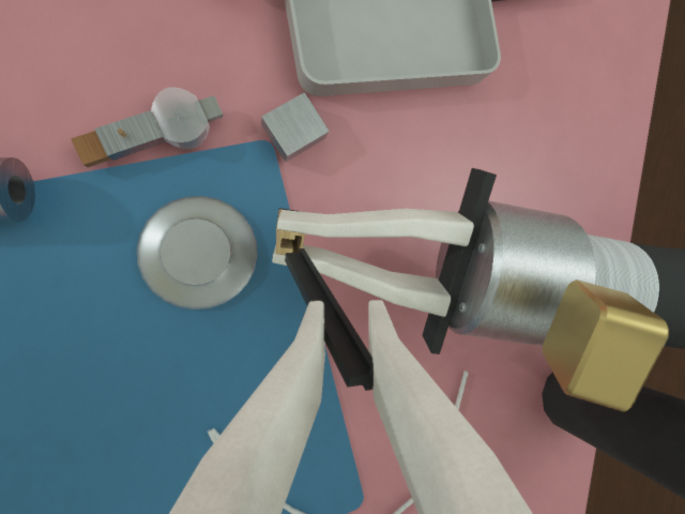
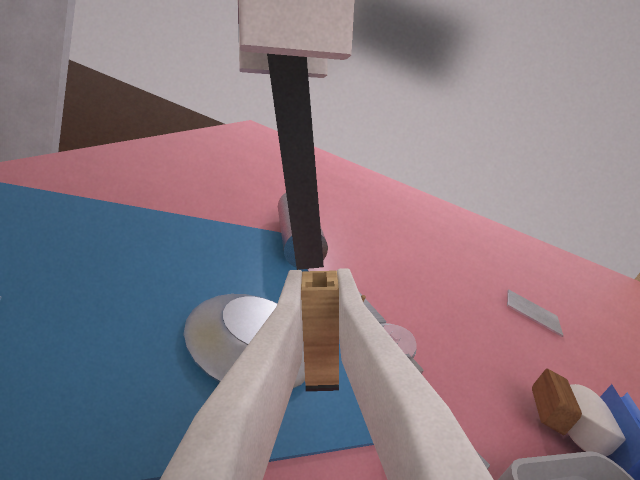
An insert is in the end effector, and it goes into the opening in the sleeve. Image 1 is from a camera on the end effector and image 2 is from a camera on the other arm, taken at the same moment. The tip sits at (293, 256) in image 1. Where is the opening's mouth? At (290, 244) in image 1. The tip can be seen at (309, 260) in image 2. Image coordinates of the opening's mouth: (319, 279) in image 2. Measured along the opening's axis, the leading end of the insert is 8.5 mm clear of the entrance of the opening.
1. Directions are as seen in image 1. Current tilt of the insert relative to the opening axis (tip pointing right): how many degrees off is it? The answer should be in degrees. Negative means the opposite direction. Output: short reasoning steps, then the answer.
Tip at (293, 256)
50 mm back along its center line: (324, 312)
If it were straight, that would be at (299, 305)
The difference has a component of 24.4 px right
At about 2.68 px/mm, that's 24.4 / 2.68 = 9.1 mm
Its back end leans asin(9.1 / 50) = 10° that way, so its tip points left
Answer: -10

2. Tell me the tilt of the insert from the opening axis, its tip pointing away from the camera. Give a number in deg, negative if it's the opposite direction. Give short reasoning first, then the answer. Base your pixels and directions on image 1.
Tip at (293, 256)
50 mm back along its center line: (324, 312)
If it were straight, that would be at (299, 305)
The difference has a component of 11.7 px farther from the camera
At about 2.35 px/mm, that's 11.7 / 2.35 = 5.0 mm
Its back end leans asin(5.0 / 50) = 6° that way, so its tip points closer to the camera
Answer: -6

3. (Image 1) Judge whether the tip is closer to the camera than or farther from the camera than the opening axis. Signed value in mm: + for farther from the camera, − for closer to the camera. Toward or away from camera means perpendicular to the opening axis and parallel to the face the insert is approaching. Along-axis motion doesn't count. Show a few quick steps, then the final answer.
Image 1: tip at (293, 256), opening at (290, 244)
Image 2: tip at (309, 260), opening at (319, 279)
Let g be the gap along the axis, d the offset away from image 1's camera, and s the offset to the right in image 1
s ≈ 0.9 mm
In image 1 it looks 6.2 mm out along the axis: 0.33 g + 0.94 d - 0.01 s = 6.2
In image 2 it looks 6.4 mm out along the axis: 0.86 g - 0.13 d - 0.49 s = 6.4
Solving: g = 8.5 mm, d = 3.6 mm
Answer: 3.6
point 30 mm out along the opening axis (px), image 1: (293, 267)
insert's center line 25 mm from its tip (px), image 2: (302, 196)
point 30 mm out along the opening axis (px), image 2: (317, 198)
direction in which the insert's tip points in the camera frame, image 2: [0.06, 0.82, 0.56]
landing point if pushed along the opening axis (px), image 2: (310, 282)
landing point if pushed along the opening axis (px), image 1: (293, 250)
